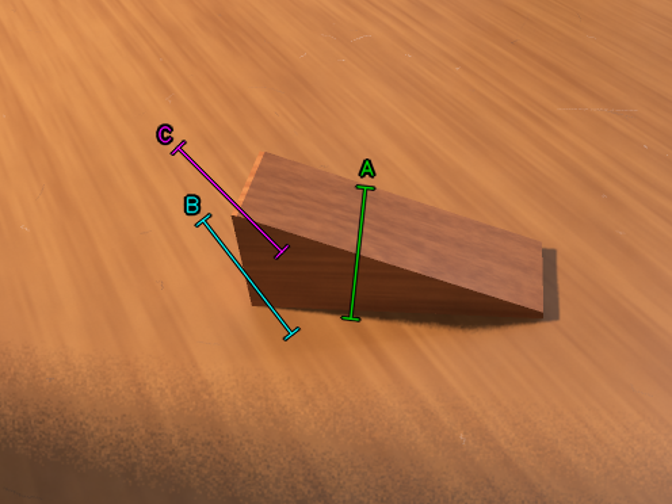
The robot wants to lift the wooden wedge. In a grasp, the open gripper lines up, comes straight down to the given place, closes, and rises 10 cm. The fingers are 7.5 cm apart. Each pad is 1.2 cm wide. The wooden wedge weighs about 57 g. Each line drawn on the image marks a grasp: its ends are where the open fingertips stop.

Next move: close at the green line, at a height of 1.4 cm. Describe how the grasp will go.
It's held firmly, and lifts cleanly.
